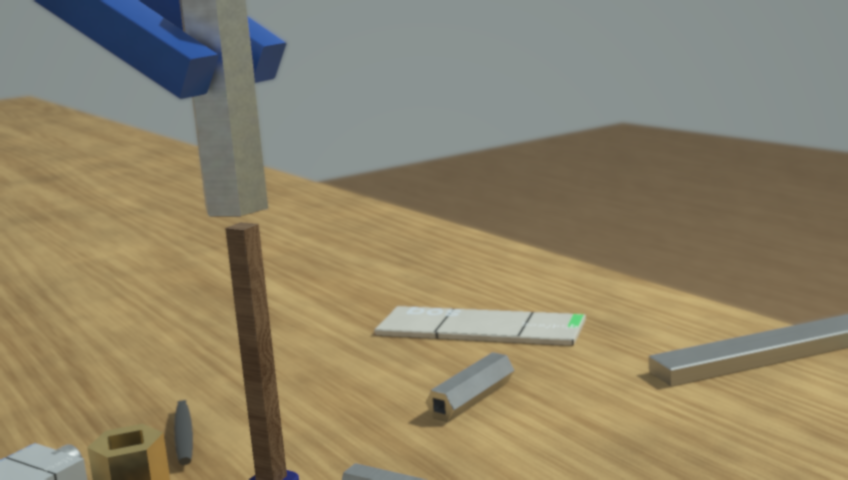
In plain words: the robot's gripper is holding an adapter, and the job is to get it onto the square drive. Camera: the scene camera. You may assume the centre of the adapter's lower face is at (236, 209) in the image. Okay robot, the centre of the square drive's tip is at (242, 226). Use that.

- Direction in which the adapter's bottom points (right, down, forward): [0.06, 0.96, 0.27]
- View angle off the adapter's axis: 76.9°
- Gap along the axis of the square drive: 9.3 mm
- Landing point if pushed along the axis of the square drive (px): (241, 247)
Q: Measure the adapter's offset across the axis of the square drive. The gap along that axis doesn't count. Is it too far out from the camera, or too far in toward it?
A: Too far in toward the camera, 21.3 mm.
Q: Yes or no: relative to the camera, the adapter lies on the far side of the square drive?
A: No
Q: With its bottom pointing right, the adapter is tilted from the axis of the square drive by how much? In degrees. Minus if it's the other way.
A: 0.0
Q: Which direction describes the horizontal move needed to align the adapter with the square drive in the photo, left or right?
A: Right
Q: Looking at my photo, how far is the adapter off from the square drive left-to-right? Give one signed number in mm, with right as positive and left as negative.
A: -0.7 mm
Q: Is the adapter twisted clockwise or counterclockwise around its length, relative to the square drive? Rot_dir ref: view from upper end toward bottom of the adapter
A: Counterclockwise
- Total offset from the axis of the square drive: 21.3 mm
